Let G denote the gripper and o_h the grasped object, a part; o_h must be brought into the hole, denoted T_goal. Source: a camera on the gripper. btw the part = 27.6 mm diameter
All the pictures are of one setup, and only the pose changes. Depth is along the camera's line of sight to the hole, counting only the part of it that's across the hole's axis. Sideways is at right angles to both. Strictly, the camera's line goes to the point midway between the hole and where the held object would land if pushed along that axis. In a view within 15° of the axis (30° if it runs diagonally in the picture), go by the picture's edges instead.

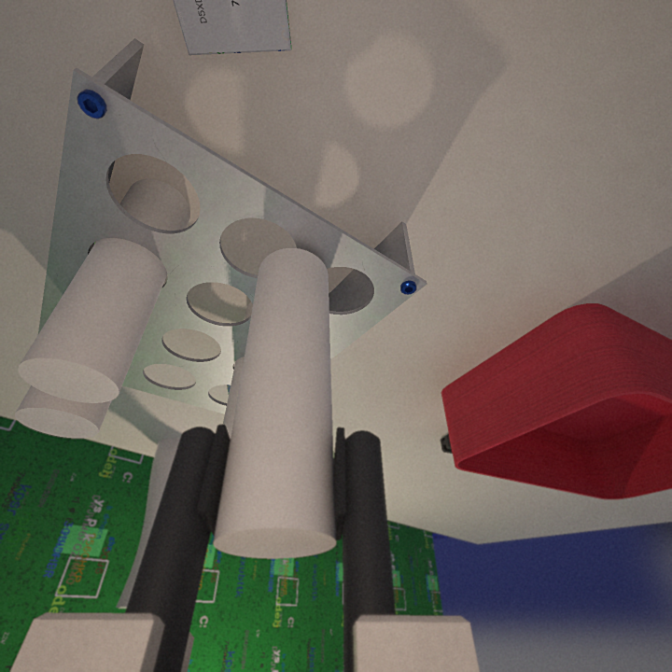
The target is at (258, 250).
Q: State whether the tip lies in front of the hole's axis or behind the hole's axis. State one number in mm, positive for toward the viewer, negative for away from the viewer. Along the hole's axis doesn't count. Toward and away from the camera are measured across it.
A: -7.2

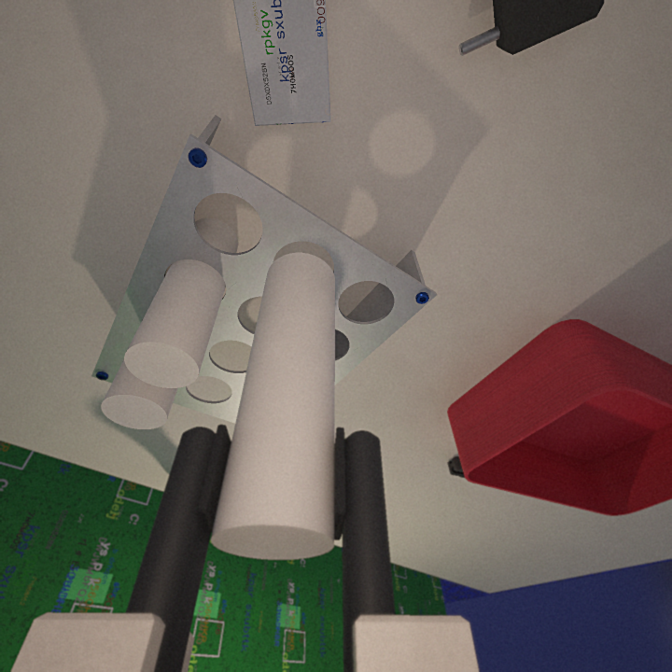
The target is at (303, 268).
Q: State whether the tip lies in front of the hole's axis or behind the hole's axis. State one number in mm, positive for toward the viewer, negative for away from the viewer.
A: 12.3

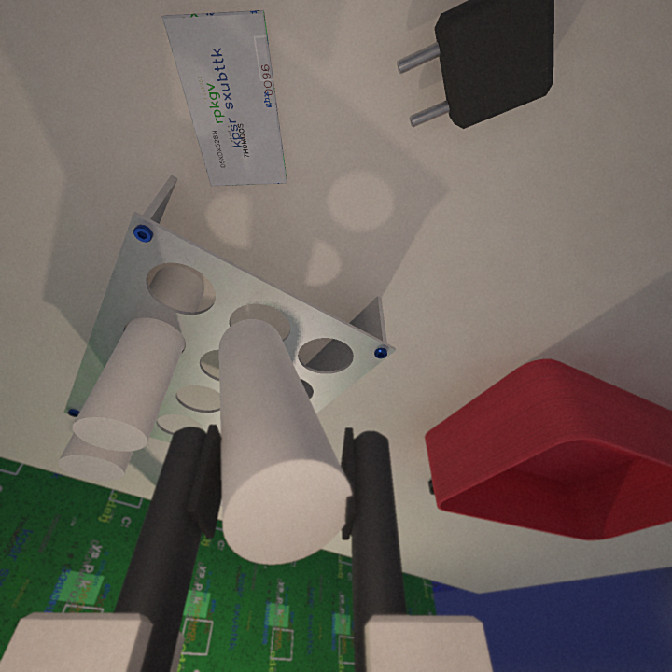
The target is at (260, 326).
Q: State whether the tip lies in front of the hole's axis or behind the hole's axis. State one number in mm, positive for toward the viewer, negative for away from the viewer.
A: 3.1

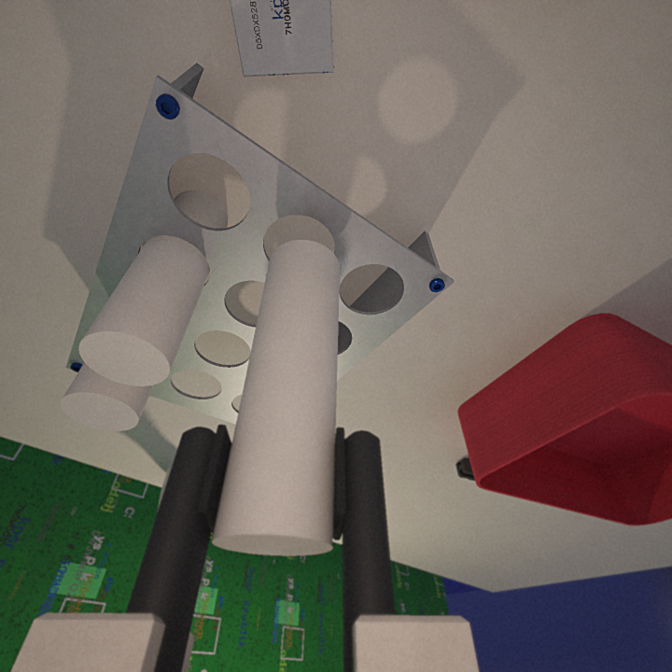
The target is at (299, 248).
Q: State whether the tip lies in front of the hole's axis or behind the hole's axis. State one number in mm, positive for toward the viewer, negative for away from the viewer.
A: -1.0

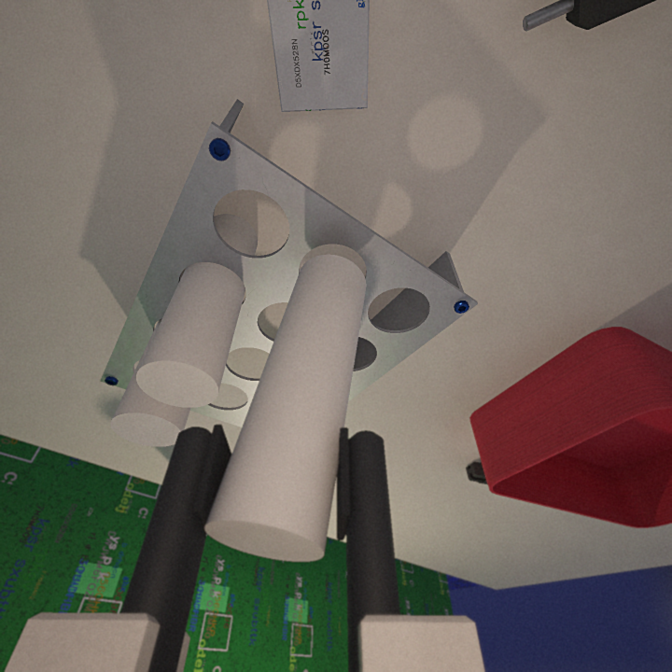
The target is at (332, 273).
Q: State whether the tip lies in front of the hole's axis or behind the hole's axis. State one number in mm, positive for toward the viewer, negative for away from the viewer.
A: 3.7

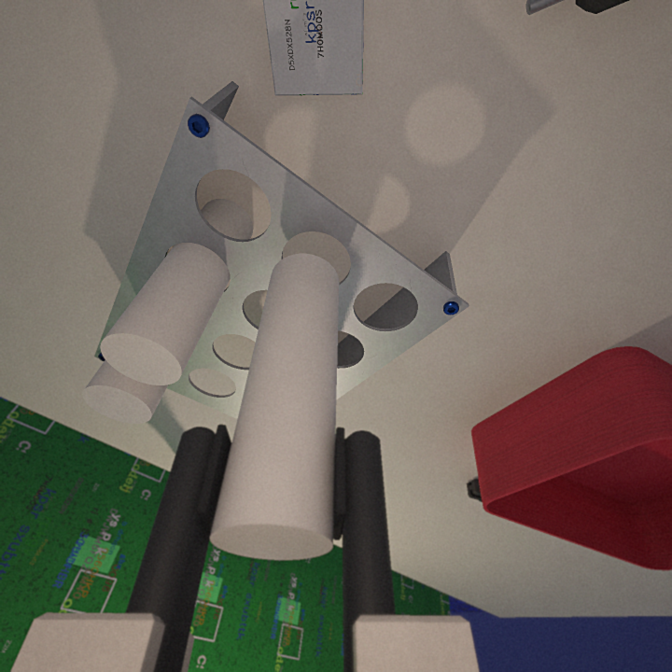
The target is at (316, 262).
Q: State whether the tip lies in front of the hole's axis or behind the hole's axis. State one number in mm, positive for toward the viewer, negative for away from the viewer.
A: -2.9

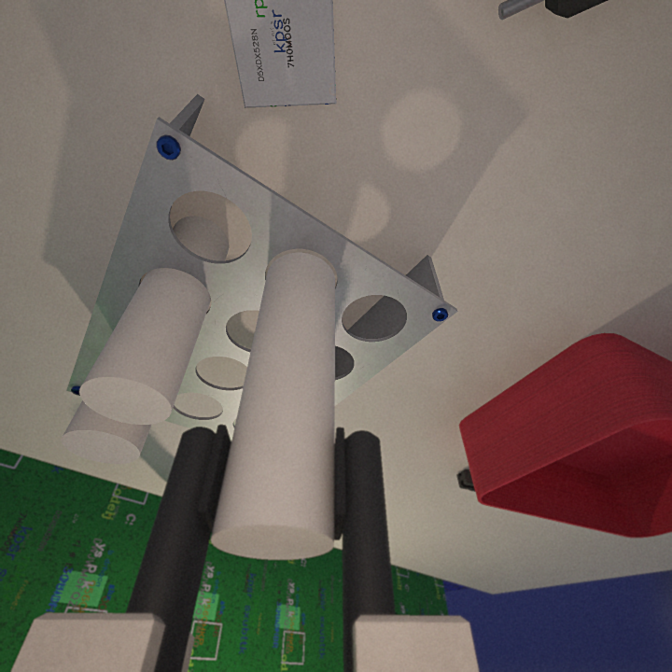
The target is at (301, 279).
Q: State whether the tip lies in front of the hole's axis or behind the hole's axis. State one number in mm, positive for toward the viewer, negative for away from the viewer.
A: 0.0

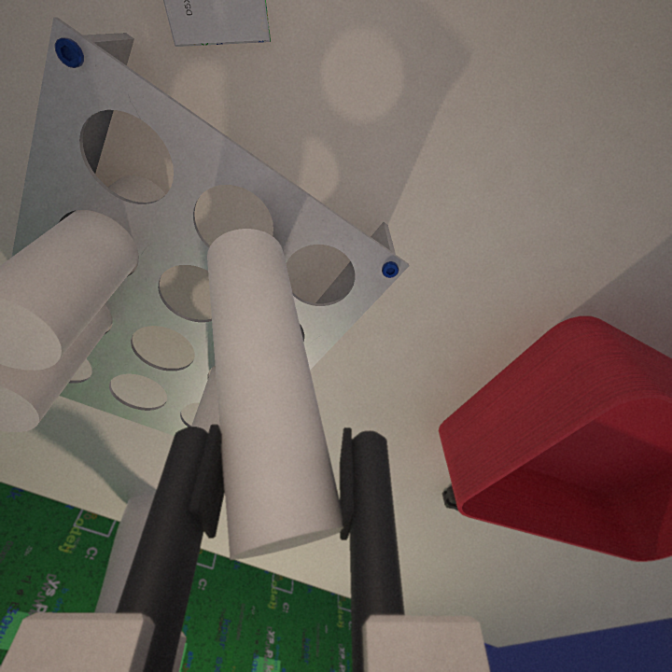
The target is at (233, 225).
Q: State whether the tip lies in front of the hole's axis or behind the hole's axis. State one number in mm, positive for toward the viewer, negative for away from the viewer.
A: -5.7
